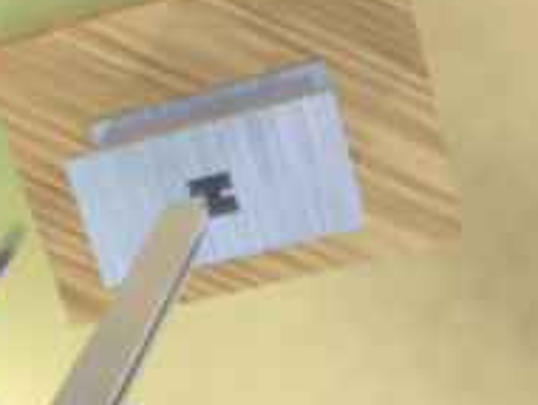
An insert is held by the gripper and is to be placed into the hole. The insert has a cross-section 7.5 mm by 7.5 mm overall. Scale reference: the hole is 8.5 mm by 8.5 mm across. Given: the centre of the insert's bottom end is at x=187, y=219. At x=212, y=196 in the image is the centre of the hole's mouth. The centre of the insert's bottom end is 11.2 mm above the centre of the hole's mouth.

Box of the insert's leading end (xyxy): [168, 199, 207, 239]
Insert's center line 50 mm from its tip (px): x=92, y=397
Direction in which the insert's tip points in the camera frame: [0.39, -0.50, 0.77]
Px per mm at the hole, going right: 5.1
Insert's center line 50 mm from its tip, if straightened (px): x=156, y=341
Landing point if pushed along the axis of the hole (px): x=192, y=200
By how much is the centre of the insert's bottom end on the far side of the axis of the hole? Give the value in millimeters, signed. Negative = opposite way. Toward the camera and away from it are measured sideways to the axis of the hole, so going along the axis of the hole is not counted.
1.6
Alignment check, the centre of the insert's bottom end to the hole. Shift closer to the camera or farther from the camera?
Closer
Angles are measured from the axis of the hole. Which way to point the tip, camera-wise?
Away from the camera.
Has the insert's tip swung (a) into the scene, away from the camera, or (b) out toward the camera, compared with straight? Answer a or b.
b
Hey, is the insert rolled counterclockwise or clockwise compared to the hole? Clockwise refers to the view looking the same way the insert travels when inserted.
Clockwise
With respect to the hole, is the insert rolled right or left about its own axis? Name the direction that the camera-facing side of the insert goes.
Right
